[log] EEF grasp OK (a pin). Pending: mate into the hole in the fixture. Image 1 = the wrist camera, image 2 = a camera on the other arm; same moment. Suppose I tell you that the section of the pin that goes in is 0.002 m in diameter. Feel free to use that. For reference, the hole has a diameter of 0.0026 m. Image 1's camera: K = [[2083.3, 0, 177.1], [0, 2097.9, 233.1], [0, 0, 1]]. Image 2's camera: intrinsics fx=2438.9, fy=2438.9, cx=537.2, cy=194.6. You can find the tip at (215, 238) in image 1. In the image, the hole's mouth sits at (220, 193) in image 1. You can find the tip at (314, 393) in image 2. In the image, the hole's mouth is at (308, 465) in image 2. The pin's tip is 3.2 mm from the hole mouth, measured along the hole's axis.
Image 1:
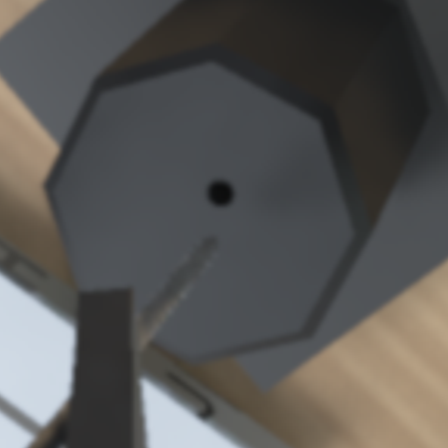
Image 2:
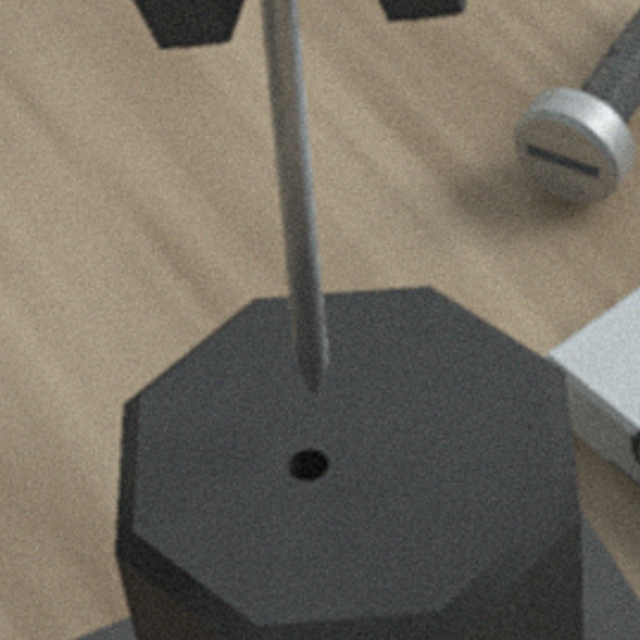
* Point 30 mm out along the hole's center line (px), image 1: (133, 312)
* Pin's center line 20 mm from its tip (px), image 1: (150, 317)
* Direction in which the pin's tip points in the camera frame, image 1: [0.27, -0.31, 0.91]
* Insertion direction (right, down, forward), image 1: [0.24, -0.31, 0.92]
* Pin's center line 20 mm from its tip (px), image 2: (293, 161)
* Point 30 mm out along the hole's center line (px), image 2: (254, 107)
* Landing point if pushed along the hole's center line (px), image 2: (319, 426)
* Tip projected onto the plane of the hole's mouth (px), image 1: (223, 226)
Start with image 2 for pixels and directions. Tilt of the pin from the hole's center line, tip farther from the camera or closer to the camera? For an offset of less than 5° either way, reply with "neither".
neither
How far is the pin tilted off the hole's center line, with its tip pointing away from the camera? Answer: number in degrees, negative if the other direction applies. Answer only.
+1
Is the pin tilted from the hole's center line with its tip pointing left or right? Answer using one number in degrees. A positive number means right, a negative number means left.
-2
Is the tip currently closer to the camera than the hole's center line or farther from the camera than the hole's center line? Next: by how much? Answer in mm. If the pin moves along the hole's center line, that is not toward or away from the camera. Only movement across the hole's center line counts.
2.9 mm farther
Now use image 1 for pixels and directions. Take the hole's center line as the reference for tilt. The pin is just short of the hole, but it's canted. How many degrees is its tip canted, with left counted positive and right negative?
-2°
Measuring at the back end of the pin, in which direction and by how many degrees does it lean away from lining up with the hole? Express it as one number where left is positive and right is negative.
+2°
